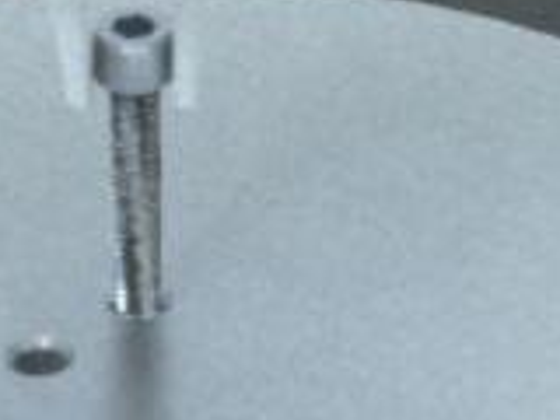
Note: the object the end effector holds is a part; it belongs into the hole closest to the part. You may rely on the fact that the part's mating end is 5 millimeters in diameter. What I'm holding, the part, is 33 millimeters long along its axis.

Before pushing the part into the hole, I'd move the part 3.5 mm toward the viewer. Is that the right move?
No. That move goes the wrong way. Swing the part's top 6° away from the viewer, pivoting on its tip. Move the part 3.5 mm away from the viewer. Then slide it straight in.
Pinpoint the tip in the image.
(138, 306)
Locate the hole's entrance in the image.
(138, 298)
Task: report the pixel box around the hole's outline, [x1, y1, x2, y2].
[112, 284, 165, 313]
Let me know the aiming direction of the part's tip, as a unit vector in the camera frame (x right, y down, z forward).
[0.06, 0.68, 0.73]
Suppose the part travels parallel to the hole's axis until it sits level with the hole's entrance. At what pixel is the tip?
(138, 316)
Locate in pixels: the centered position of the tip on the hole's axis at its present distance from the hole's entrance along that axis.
(138, 288)
